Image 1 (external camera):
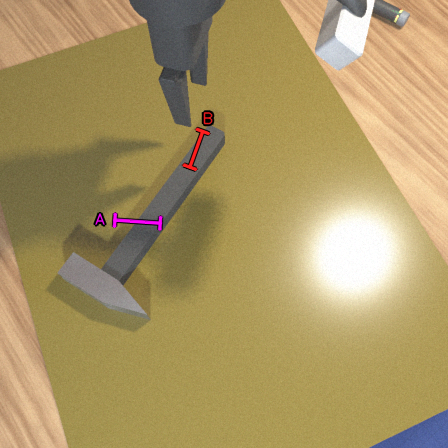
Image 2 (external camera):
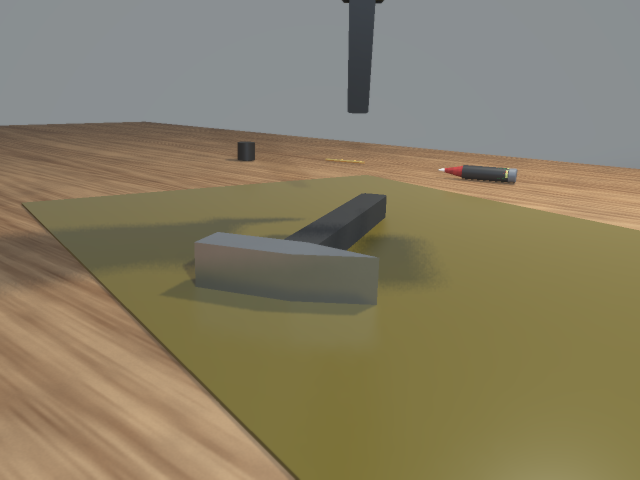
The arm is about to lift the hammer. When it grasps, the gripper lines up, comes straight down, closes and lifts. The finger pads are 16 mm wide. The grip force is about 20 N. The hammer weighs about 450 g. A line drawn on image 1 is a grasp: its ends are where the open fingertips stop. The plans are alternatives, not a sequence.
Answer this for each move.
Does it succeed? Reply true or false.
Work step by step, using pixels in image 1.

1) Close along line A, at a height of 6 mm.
Open fingertips: (114, 220) and (160, 223)
Way in: a finger hits the hammer at (159, 212).
Answer: false

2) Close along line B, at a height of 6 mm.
Open fingertips: (189, 167) and (202, 131)
Way in: a finger hits the hammer at (194, 162).
Answer: false
